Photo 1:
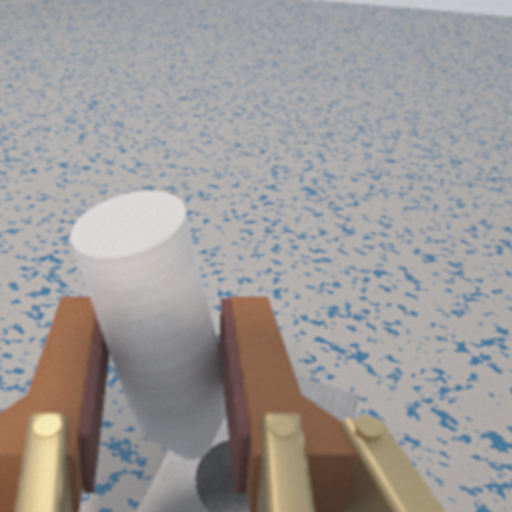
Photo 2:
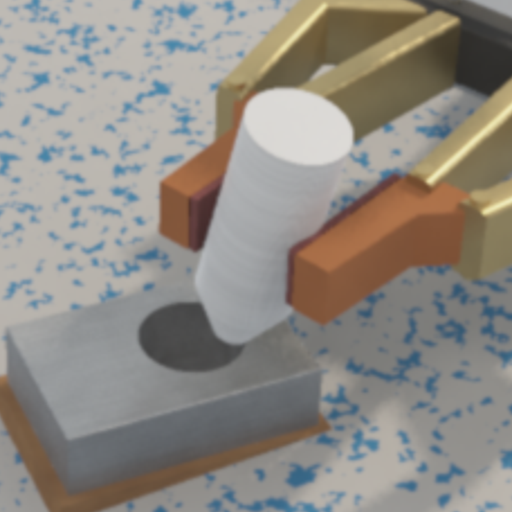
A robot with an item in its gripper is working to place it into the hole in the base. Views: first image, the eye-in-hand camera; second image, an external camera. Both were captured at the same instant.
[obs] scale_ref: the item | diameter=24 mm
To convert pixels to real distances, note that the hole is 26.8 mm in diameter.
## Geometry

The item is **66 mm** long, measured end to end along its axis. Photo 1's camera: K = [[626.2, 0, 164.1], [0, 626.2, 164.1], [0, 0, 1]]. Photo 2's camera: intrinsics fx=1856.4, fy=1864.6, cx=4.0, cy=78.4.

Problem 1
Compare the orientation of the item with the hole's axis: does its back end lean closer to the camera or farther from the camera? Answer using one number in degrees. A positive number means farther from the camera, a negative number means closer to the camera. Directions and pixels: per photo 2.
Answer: -7

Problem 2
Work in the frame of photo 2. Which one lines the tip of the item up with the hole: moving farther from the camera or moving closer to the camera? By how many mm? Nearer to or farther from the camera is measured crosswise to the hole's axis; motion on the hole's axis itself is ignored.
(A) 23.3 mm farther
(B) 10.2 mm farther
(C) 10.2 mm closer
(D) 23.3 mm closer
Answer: B

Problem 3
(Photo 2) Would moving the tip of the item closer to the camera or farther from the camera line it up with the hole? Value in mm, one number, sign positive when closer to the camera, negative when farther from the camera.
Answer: -10.2

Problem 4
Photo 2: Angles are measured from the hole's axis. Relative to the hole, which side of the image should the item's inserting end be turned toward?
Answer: Right

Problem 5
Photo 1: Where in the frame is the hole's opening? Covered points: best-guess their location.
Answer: [247, 481]

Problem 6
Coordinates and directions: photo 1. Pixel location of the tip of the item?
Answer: [193, 443]

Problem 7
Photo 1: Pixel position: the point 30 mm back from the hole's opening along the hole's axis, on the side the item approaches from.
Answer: [254, 394]

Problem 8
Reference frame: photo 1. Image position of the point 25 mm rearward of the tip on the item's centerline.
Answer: [171, 370]

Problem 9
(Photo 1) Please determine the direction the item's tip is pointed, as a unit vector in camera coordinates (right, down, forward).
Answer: [0.22, 0.87, 0.44]

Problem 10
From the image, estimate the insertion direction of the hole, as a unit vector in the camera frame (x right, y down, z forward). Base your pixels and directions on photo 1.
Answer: [0.00, 0.90, 0.43]

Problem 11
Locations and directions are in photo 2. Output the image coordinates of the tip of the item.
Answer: [232, 328]

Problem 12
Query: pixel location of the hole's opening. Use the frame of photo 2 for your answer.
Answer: [191, 336]

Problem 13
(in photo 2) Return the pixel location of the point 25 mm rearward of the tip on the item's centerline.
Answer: [255, 257]

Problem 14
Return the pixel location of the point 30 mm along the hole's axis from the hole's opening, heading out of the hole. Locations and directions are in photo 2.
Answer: [194, 240]

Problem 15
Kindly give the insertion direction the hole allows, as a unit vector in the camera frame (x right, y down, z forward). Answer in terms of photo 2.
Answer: [0.03, 0.84, 0.54]

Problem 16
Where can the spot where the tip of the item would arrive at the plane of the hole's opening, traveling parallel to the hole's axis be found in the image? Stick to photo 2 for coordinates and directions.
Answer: [230, 365]

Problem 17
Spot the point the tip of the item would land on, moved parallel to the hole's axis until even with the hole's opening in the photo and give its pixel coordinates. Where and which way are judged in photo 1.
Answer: [192, 475]

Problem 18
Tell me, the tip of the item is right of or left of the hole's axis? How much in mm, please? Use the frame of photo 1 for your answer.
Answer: 14.1 mm left

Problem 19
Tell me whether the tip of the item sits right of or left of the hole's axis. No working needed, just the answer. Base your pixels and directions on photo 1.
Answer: left
